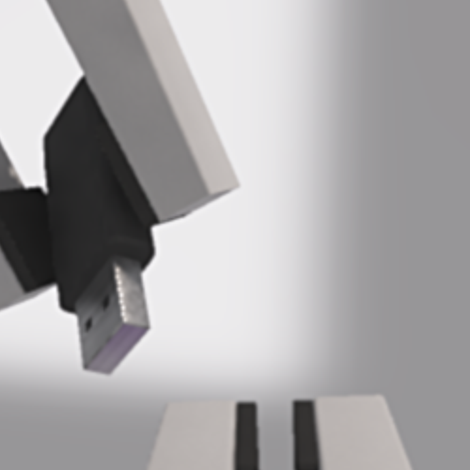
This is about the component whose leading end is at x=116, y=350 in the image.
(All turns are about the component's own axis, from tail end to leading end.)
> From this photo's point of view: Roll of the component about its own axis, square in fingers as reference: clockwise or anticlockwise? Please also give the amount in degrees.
anticlockwise, 27.8 degrees
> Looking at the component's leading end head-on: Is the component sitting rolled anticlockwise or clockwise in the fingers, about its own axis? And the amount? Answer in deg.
anticlockwise, 27.8 degrees
